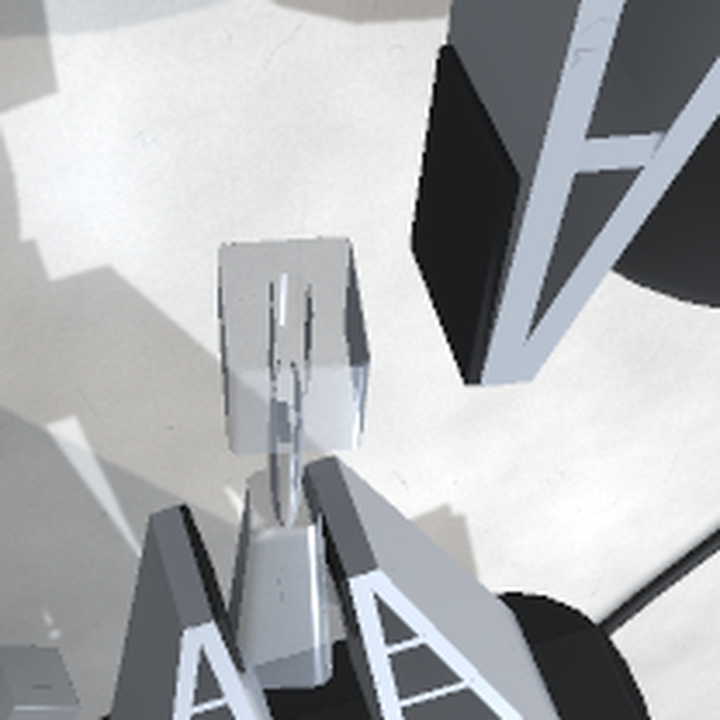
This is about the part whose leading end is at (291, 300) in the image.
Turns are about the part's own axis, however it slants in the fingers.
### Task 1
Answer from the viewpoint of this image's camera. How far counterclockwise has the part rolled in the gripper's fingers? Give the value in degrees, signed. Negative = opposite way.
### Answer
-11
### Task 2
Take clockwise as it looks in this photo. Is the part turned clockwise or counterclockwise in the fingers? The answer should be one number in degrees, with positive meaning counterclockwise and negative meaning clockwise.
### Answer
-11
